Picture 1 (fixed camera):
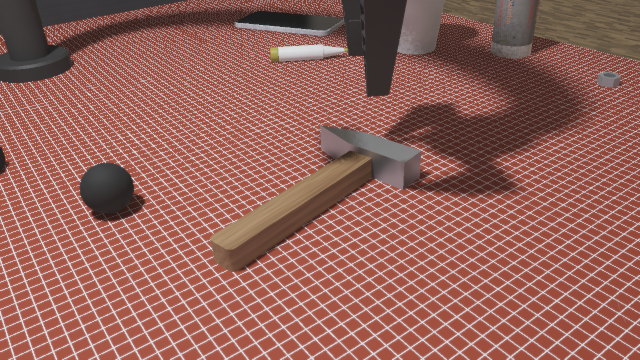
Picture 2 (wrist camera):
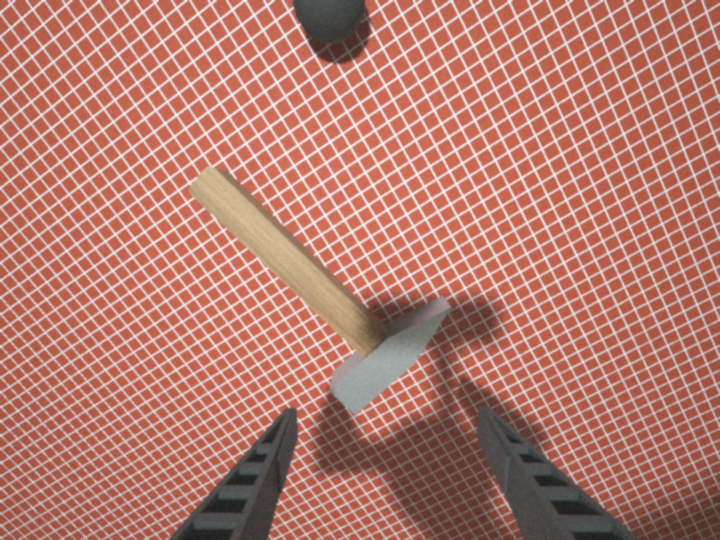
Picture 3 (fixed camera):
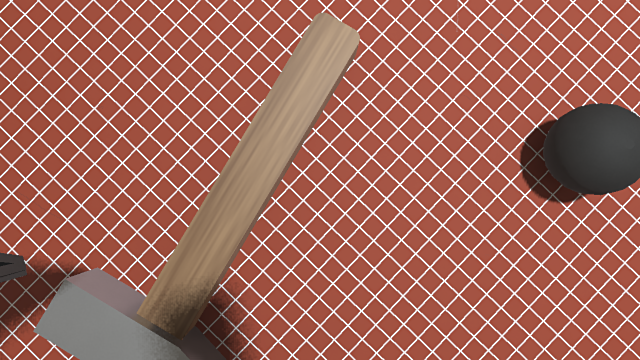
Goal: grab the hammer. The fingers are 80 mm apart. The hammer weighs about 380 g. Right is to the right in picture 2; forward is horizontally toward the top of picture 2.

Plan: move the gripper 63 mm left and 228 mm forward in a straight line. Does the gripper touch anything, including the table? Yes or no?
No
